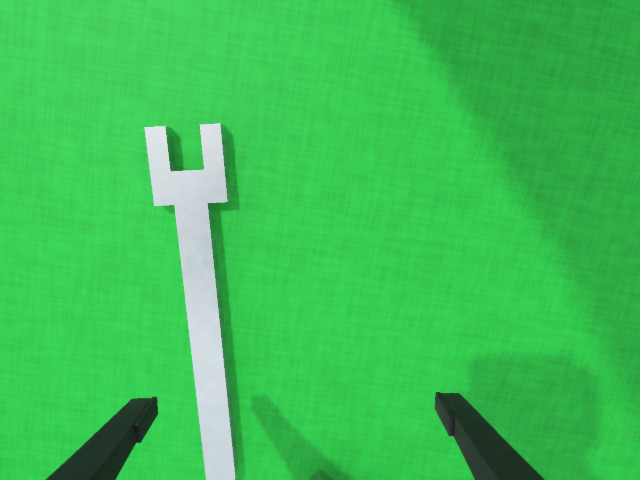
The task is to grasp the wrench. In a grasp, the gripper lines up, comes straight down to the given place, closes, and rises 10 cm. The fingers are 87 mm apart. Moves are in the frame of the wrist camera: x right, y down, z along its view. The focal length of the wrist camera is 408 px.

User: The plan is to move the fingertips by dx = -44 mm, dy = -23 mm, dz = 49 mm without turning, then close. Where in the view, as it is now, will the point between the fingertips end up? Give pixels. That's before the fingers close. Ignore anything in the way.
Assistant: (202, 304)

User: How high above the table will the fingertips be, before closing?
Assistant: 5 mm

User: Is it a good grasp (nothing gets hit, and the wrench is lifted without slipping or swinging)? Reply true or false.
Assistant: true
